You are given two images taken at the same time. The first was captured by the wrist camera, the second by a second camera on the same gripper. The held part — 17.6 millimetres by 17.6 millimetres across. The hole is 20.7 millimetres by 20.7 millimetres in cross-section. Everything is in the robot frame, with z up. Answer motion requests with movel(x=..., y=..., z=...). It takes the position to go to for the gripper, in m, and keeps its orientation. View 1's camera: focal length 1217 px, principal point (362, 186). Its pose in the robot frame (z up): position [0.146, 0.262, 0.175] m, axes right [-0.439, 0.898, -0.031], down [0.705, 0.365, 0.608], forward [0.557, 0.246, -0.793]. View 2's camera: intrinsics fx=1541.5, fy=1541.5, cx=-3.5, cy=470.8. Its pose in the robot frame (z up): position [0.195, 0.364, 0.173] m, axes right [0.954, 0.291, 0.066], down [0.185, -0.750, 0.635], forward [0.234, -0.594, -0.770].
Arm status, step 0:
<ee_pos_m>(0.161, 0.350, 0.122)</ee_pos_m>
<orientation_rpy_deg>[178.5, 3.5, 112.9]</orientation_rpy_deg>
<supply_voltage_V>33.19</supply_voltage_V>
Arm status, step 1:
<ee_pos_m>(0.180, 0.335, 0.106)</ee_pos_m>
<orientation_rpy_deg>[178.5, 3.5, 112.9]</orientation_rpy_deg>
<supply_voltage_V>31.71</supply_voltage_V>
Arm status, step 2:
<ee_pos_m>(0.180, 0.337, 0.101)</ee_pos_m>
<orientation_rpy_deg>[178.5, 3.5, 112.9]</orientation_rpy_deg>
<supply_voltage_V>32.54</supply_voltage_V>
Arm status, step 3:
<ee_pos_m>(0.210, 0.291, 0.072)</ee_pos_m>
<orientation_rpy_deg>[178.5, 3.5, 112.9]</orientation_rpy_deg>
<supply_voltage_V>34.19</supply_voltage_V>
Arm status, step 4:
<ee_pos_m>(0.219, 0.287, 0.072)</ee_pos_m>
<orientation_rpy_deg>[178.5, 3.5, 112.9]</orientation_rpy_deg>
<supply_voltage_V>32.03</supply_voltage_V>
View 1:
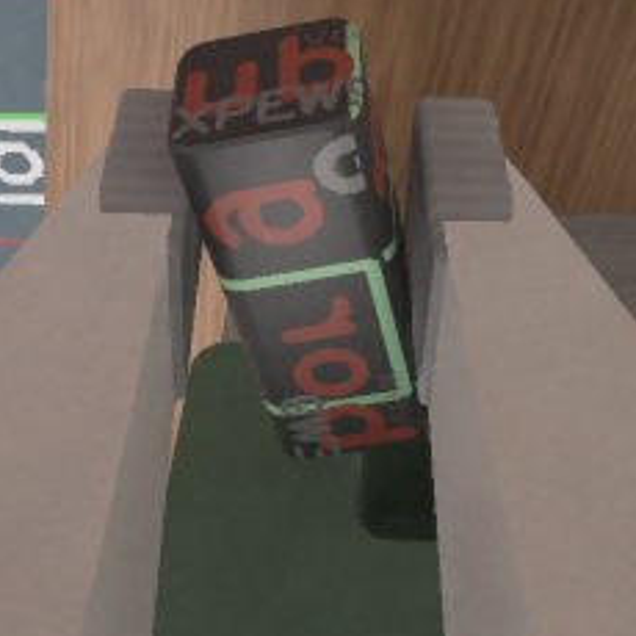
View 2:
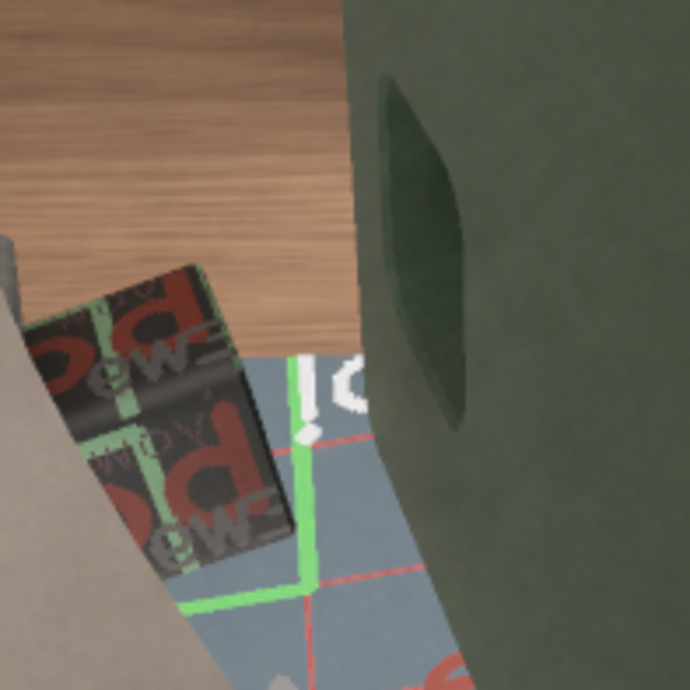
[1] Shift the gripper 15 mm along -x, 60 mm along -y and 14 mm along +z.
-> movel(x=0.204, y=0.227, z=0.086)
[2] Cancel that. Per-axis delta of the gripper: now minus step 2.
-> (0.039, -0.050, -0.029)
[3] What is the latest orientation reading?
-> [178.5, 3.5, 112.9]
